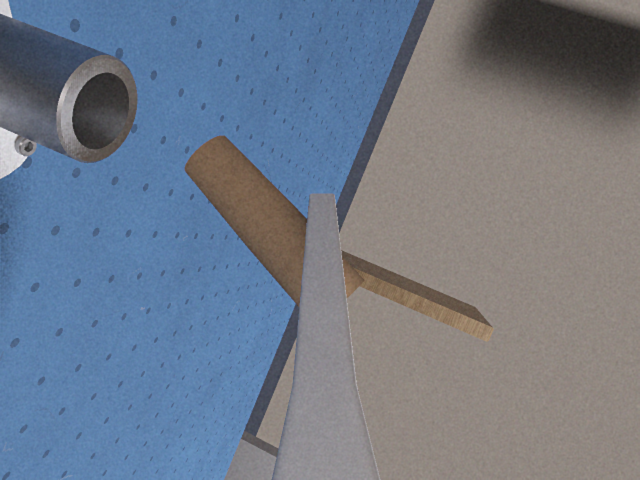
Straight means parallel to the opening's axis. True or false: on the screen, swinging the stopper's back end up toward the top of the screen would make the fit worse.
False
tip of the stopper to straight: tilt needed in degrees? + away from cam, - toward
+5°
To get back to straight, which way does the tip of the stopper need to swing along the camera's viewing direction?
Away from the camera
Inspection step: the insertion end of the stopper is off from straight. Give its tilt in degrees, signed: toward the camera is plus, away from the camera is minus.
5°
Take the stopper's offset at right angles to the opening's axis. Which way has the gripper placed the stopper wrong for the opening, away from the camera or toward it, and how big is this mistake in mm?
Away from the camera, 19.8 mm.
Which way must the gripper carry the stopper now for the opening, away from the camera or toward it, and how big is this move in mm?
Toward the camera, 19.8 mm.
